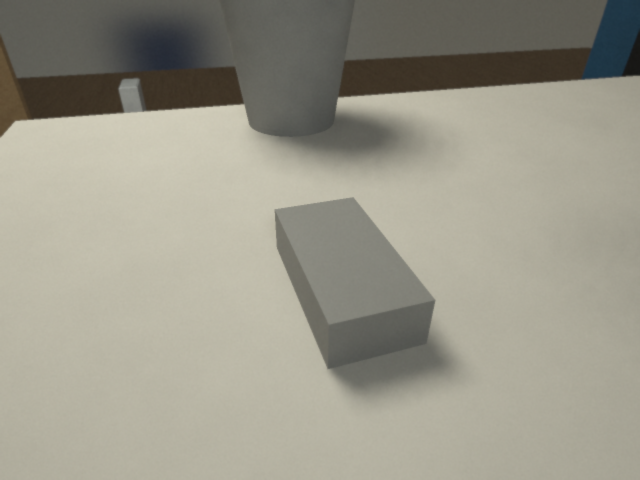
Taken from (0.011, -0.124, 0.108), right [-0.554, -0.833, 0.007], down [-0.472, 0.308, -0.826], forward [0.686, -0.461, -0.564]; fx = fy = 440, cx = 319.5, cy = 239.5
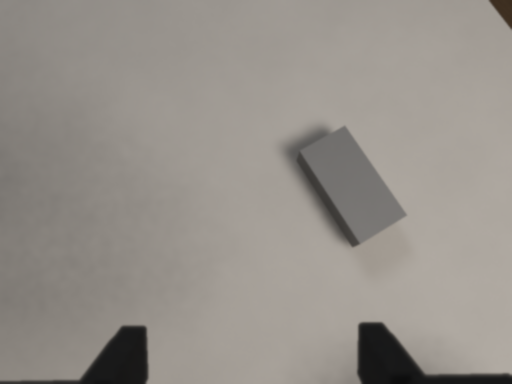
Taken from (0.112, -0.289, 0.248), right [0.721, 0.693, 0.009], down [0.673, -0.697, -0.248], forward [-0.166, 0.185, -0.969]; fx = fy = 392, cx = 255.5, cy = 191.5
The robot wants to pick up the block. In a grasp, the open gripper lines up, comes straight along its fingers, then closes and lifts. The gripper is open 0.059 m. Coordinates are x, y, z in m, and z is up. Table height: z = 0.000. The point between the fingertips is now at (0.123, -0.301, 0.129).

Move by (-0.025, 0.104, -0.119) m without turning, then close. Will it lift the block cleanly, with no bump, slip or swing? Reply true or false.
true
